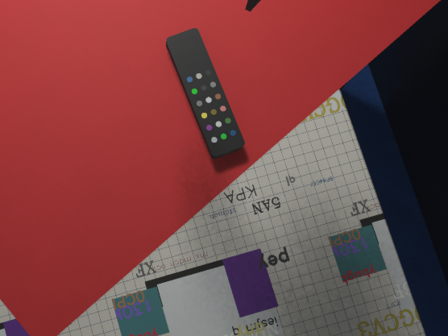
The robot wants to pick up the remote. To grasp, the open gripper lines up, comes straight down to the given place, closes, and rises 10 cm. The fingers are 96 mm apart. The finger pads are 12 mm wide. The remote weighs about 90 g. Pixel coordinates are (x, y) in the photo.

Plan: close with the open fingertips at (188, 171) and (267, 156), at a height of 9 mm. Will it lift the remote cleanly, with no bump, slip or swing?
No
